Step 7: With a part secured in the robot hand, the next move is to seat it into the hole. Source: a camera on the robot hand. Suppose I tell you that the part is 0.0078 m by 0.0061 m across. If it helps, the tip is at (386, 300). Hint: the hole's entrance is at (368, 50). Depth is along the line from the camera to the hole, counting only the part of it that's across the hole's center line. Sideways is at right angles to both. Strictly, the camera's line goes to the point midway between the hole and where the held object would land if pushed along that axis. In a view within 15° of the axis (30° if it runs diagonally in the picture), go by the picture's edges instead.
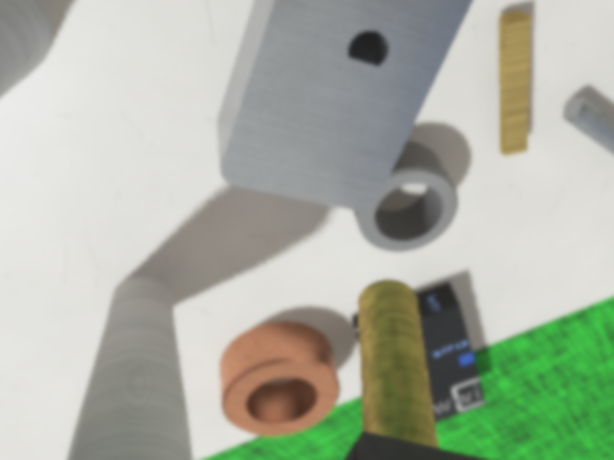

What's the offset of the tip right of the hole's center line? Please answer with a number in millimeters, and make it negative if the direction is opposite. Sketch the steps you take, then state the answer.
Tip at (386, 300), hole at (368, 50)
Gap along the axis ≈ 68.7 mm
Pushed straight in, it lands at (310, 77)
Its miss has a component of 63.8 px left
Scale that way ≈ 4.74 px/mm
Offset = 63.8 / 4.74 = 13.5 mm
Final answer: -13.5
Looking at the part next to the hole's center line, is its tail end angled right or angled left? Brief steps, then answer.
Tip at (386, 300)
20 mm back along its center line: (398, 426)
If it were straight, that would be at (430, 427)
The difference has a component of 27.4 px left
At about 9.24 px/mm, that's 27.4 / 9.24 = 3.0 mm
Its tail end leans asin(3.0 / 20) = 9° that way, so its tip points right
Final answer: Left
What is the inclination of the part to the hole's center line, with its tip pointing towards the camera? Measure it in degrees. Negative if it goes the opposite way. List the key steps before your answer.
Tip at (386, 300)
20 mm back along its center line: (398, 426)
If it were straight, that would be at (430, 427)
The difference has a component of 11.0 px towards the camera
At about 5.45 px/mm, that's 11.0 / 5.45 = 2.0 mm
Its tail end leans asin(2.0 / 20) = 6° that way, so its tip points away from the camera
Final answer: -6
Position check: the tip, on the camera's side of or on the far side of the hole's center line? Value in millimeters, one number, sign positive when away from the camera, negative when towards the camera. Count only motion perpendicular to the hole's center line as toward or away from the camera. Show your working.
Tip at (386, 300), hole at (368, 50)
Gap along the axis ≈ 68.7 mm
Pushed straight in, it lands at (310, 77)
Its miss has a component of 0.4 px away from the camera
Scale that way ≈ 4.35 px/mm
Offset = 0.4 / 4.35 = 0.1 mm
Final answer: +0.1
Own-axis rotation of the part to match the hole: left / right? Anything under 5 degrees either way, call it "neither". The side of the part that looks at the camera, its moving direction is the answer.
neither
